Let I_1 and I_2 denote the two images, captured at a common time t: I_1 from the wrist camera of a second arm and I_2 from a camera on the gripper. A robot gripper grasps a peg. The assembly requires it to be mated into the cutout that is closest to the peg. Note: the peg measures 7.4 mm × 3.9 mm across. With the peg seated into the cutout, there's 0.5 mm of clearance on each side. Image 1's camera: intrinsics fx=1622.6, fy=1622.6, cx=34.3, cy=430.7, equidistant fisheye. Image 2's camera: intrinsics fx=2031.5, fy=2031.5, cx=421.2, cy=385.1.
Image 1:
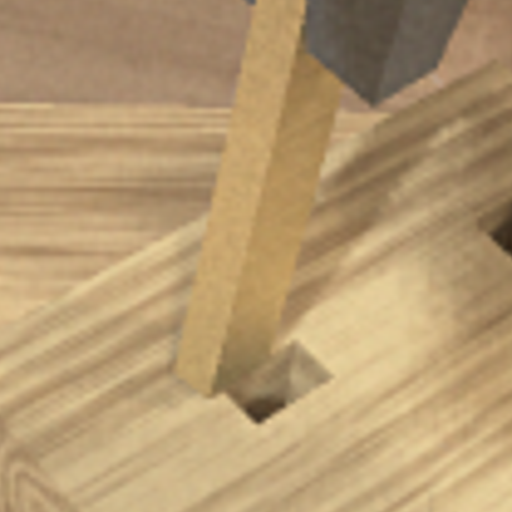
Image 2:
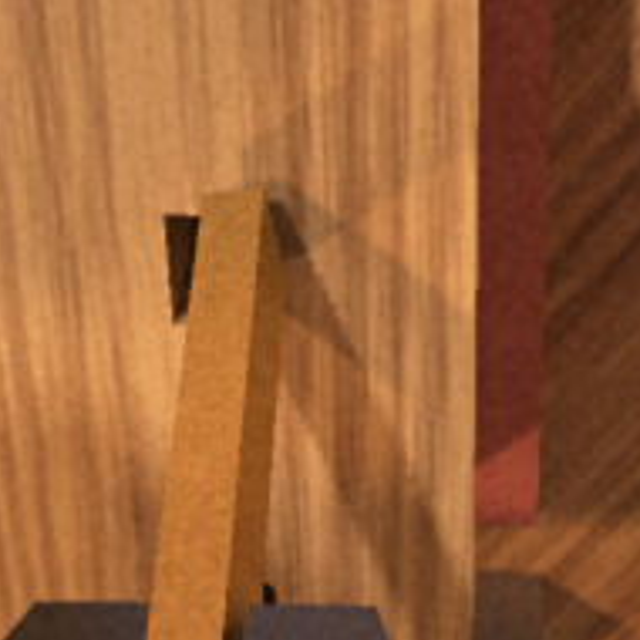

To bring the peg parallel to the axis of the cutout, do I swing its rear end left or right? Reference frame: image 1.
left

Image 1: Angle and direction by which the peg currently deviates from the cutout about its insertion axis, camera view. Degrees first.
8° counterclockwise

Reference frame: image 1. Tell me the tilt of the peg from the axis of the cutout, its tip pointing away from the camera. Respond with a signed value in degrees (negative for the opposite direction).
-8

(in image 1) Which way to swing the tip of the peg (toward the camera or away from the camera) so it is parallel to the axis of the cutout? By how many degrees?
away, 8 degrees

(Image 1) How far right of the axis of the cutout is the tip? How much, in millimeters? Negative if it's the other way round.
-4.7

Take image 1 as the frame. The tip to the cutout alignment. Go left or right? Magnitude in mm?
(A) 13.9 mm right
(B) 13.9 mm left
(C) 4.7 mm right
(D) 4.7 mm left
C

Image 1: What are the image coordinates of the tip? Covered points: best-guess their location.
[220, 367]

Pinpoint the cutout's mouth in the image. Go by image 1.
[276, 381]

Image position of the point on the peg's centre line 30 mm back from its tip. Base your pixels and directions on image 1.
[294, 72]

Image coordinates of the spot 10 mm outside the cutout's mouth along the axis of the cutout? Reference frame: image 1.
[288, 305]

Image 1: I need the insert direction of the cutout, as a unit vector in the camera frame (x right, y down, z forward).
[0.03, 0.57, 0.82]

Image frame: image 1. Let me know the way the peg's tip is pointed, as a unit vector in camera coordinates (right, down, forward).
[-0.09, 0.66, 0.75]

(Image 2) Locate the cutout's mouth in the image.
[204, 270]

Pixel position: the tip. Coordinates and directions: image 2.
[245, 233]

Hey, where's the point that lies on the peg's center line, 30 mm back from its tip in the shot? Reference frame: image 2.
[211, 572]

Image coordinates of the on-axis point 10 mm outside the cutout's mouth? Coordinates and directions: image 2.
[187, 349]

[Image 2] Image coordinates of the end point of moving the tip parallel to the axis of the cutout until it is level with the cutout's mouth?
[247, 223]

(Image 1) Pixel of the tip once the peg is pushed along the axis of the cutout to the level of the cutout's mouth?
[219, 378]
